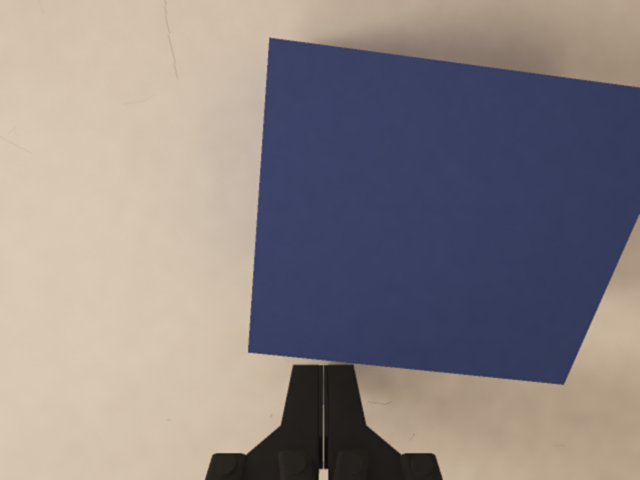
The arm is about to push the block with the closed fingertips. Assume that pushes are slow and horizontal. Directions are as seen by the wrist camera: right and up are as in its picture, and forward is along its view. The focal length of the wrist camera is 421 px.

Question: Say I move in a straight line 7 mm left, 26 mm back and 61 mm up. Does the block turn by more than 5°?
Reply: Yes.

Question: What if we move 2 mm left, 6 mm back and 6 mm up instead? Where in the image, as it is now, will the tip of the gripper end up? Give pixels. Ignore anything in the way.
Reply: (317, 369)

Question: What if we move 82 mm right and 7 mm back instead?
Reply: (625, 390)

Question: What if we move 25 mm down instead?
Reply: (323, 471)

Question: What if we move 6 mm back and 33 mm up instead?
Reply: (323, 268)
